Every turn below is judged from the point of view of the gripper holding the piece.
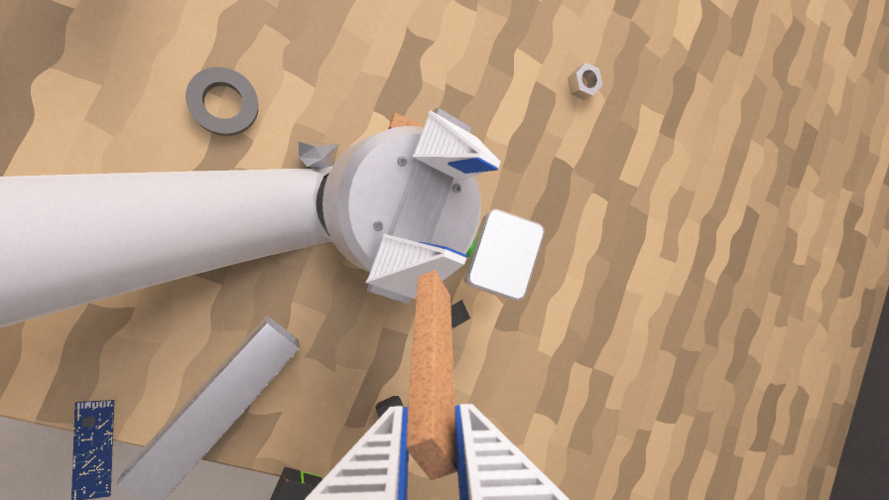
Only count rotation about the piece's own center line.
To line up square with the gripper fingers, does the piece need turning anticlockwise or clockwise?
clockwise

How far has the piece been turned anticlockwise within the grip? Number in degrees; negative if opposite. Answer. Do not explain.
+26
